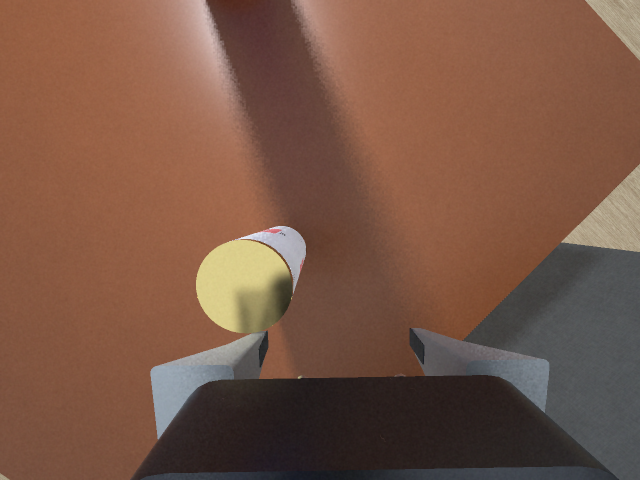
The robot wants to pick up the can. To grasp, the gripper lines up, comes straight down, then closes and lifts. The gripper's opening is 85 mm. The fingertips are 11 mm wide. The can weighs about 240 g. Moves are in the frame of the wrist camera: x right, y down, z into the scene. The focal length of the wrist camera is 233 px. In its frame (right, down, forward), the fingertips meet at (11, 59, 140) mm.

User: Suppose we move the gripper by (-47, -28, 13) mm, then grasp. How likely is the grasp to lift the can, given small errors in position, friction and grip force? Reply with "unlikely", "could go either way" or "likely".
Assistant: likely
